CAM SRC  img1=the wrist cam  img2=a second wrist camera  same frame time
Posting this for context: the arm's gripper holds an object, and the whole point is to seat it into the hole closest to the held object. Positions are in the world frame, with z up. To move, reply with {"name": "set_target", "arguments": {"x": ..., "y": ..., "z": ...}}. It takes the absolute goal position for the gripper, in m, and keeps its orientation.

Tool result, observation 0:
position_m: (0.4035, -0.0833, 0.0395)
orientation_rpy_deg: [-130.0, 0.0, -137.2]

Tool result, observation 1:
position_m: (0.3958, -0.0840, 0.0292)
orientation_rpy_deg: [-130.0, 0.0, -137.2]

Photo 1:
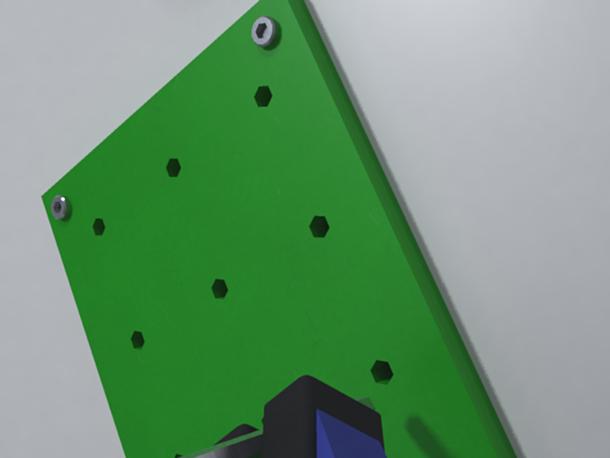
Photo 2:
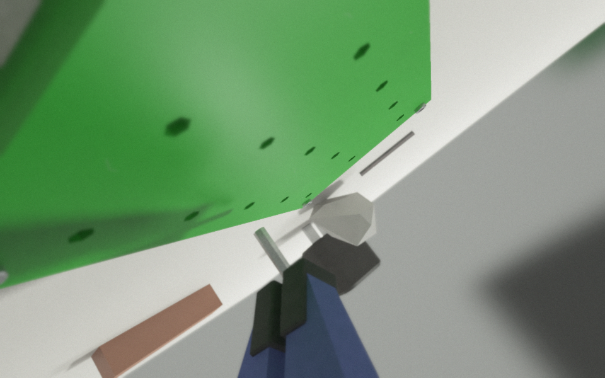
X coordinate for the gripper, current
0.3958
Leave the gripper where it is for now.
{"name": "set_target", "arguments": {"x": 0.3958, "y": -0.0840, "z": 0.0292}}
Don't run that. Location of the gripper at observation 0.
(0.4035, -0.0833, 0.0395)
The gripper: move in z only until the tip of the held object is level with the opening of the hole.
{"name": "set_target", "arguments": {"x": 0.3958, "y": -0.0840, "z": 0.0218}}
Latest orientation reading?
[-130.0, 0.0, -137.2]
